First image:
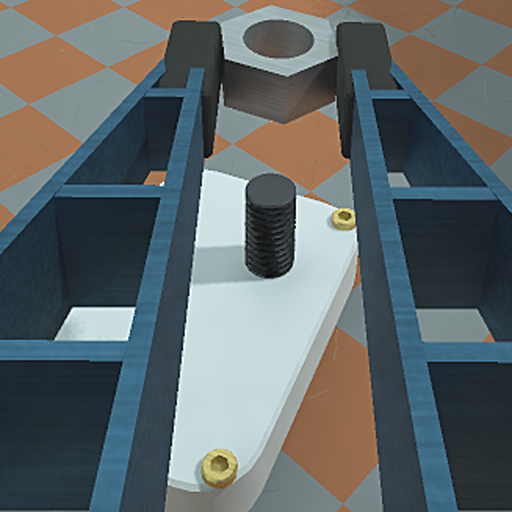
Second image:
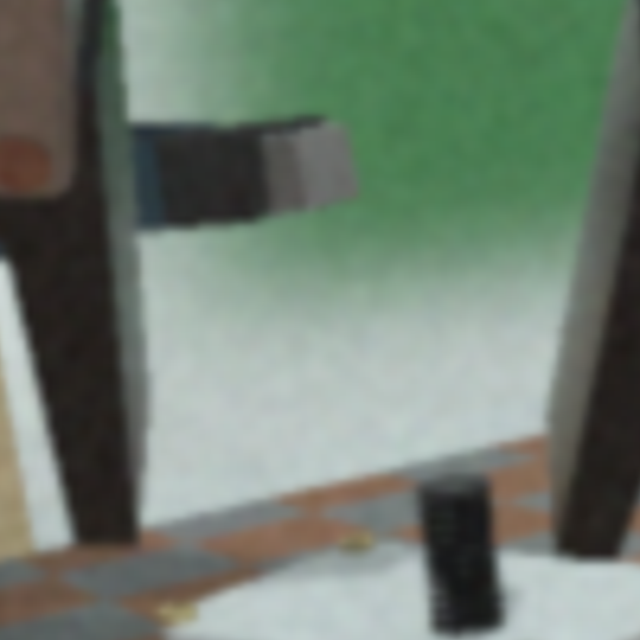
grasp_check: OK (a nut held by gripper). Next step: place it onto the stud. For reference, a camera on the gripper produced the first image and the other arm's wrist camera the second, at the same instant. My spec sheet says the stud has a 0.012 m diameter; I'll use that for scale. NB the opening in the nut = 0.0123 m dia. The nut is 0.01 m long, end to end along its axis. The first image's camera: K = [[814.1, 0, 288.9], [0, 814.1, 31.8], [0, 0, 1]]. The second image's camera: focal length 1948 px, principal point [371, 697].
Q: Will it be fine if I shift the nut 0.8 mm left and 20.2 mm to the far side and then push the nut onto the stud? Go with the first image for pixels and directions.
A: No. Swing the nut's tail end 3 deg to the far side, pivoting on its lower end. Then make that move, and guide it straight on.
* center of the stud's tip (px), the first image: [270, 188]
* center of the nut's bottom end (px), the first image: [276, 86]
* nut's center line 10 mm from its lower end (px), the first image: [278, 39]
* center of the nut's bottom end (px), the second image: [285, 209]
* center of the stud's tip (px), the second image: [452, 481]
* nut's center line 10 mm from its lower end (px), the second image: [271, 138]
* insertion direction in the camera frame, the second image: [0.12, 0.94, 0.31]
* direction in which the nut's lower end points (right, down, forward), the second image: [0.18, 0.93, 0.32]
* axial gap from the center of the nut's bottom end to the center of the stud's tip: 41.3 mm
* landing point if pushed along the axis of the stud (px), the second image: [322, 489]
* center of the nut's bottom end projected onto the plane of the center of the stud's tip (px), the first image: [273, 255]

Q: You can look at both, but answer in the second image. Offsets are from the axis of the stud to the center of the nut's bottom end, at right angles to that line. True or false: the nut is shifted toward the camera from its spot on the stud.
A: False

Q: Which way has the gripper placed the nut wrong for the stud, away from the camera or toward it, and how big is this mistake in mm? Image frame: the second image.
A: Away from the camera, 5.9 mm.
